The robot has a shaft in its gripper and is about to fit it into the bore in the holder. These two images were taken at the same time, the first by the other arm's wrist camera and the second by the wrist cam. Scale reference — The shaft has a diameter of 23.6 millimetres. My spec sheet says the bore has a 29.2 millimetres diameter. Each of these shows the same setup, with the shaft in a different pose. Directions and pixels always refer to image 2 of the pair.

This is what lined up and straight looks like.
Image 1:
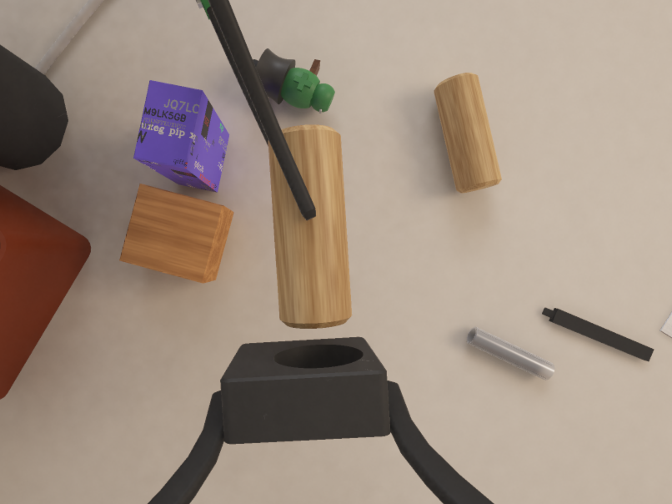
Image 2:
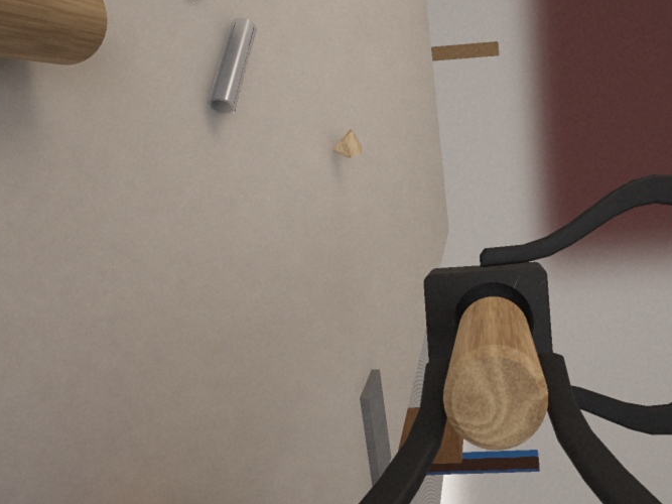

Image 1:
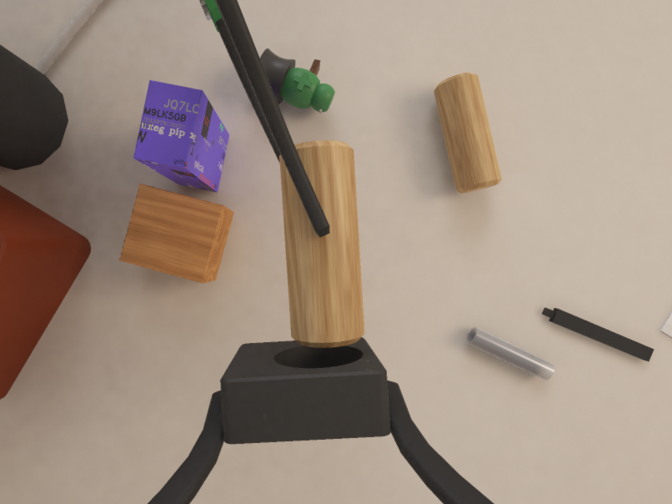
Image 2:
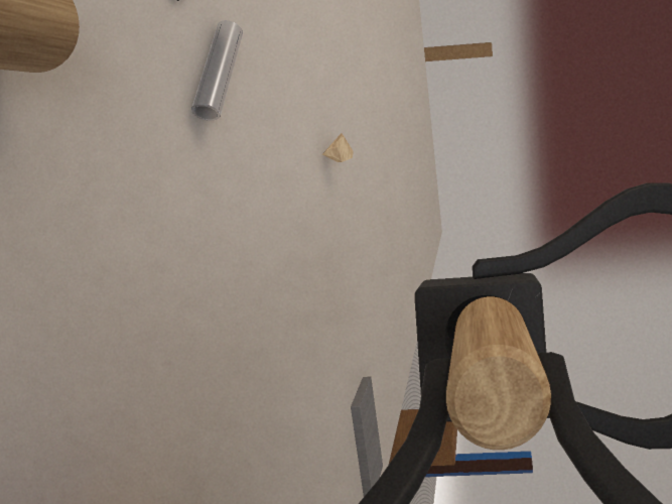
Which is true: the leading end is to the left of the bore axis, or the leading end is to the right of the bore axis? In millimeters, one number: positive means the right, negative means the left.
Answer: 1.4
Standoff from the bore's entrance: 5.2 mm

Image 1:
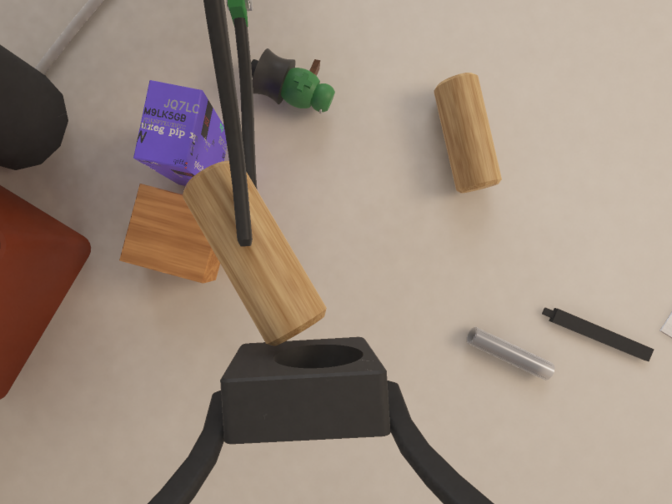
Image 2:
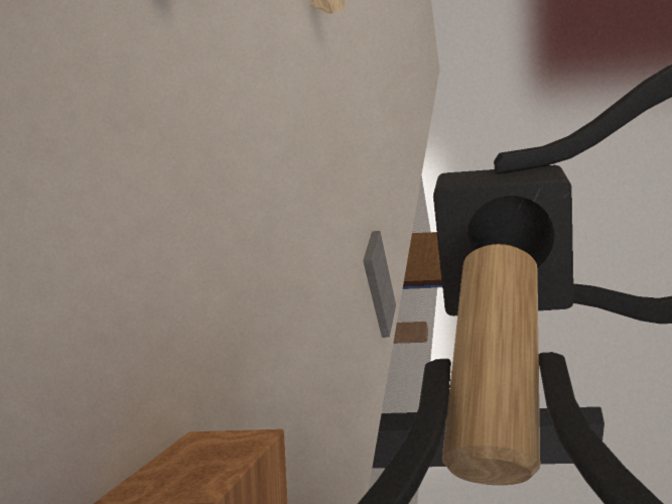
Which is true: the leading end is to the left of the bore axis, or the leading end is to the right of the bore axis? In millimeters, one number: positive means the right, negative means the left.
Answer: -4.3
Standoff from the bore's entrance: 7.5 mm

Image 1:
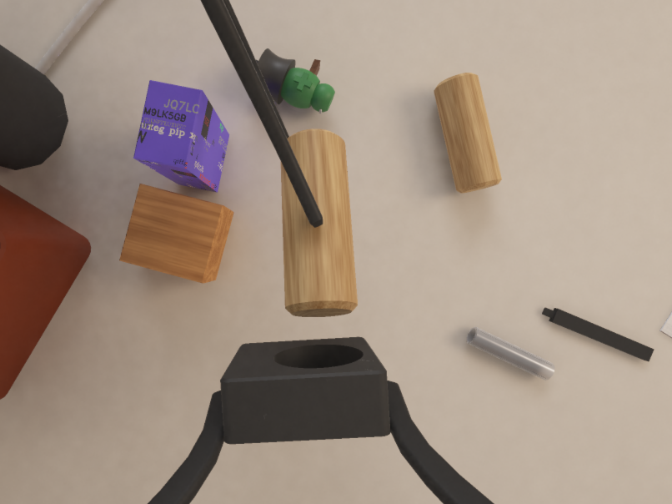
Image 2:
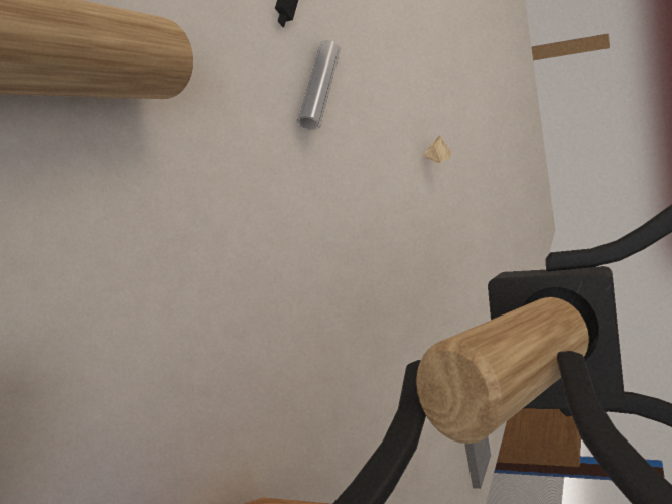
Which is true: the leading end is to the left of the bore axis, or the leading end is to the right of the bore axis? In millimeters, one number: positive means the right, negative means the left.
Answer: 0.9
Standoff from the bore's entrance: 13.9 mm

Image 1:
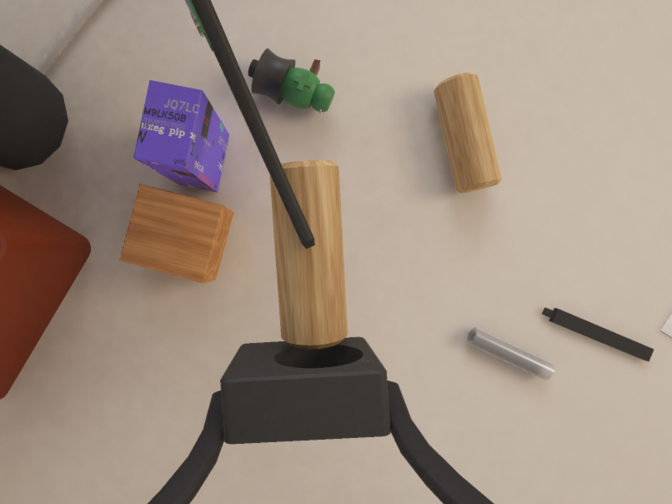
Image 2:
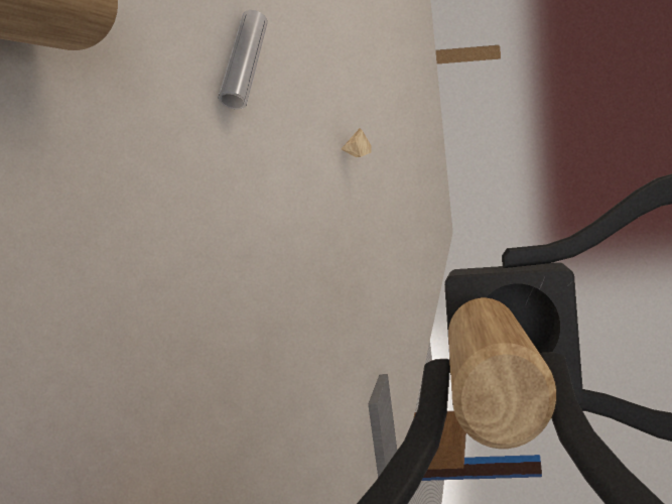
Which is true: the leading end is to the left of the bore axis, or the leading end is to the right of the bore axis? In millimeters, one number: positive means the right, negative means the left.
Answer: -12.0
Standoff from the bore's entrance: 2.4 mm
